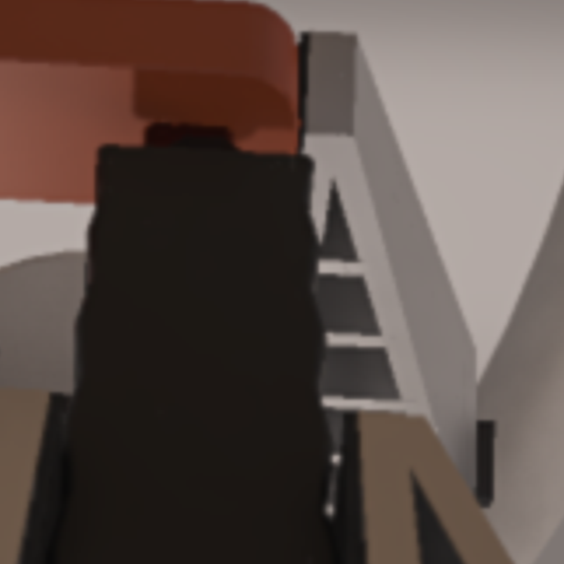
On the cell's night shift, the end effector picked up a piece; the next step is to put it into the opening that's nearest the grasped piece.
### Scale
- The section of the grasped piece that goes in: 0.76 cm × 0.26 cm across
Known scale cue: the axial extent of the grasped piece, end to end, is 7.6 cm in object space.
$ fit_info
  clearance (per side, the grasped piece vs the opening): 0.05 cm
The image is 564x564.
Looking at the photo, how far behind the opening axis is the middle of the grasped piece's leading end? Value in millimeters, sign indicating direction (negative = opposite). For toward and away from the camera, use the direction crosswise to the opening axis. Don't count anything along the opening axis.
0

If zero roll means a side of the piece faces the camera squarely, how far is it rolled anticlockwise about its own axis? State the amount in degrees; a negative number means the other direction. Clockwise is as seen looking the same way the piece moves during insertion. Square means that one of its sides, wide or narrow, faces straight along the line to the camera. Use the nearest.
-2

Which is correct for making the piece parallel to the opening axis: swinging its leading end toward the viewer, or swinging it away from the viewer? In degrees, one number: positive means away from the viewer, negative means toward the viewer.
-2

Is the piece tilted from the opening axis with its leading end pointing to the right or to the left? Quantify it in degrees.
1 degree left

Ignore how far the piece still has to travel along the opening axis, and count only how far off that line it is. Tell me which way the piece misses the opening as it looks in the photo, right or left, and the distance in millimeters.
Right, 2 millimeters

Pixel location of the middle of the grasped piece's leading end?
(205, 143)

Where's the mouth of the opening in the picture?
(188, 142)

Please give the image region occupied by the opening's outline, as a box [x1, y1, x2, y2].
[143, 123, 232, 160]

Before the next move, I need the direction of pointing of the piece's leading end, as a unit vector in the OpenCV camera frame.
[0.03, -0.54, 0.84]

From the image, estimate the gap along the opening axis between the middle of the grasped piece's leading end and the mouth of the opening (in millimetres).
0

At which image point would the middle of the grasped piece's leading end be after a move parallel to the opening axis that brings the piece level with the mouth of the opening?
(205, 142)

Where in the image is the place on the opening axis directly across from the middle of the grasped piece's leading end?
(188, 143)
